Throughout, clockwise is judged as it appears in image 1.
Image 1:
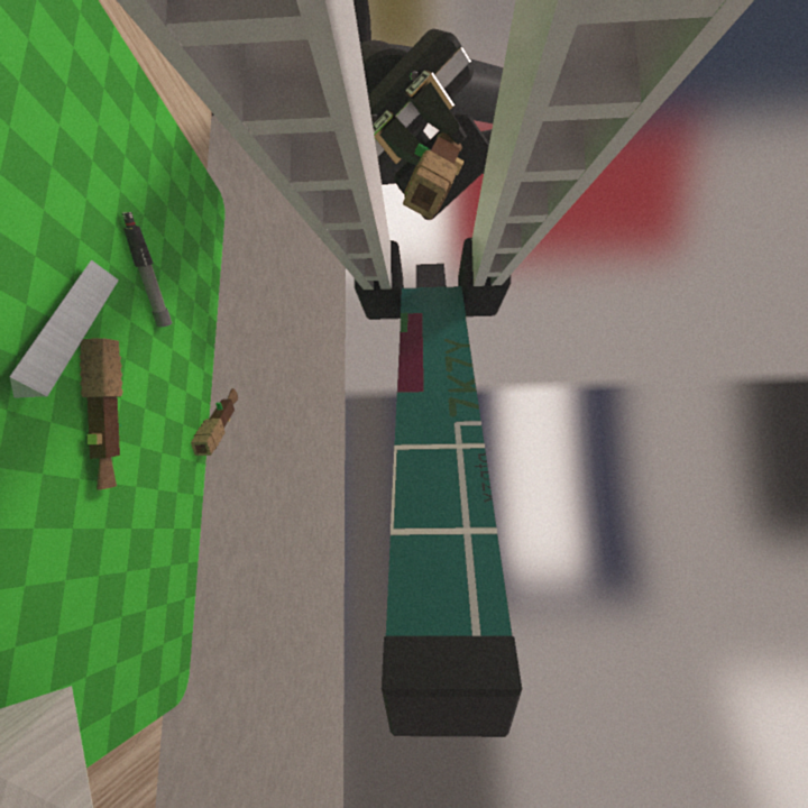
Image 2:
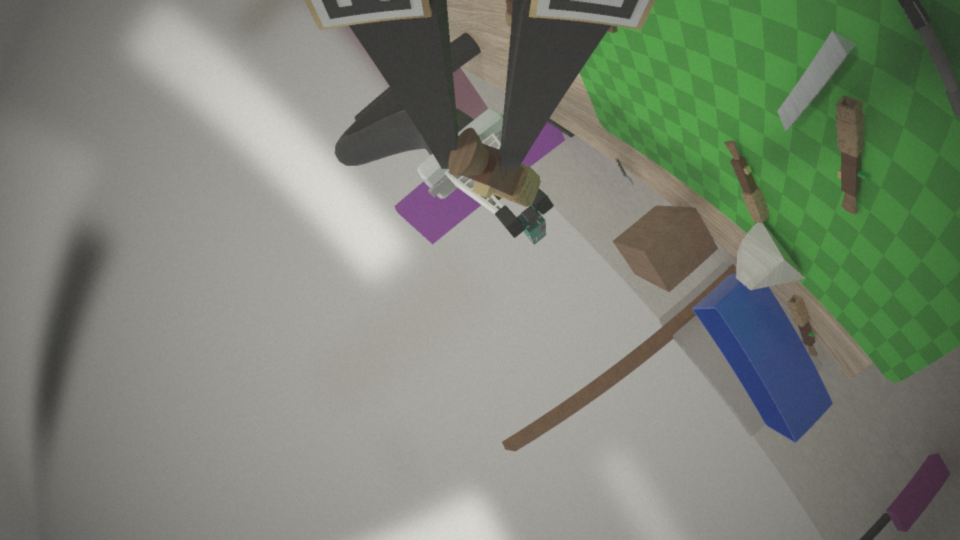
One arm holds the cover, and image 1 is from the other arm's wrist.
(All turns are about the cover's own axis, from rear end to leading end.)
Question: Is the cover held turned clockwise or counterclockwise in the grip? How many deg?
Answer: counterclockwise, 22.6°

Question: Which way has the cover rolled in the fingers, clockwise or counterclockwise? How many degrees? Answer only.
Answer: counterclockwise, 22.6°

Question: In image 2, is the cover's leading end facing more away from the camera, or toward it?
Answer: away
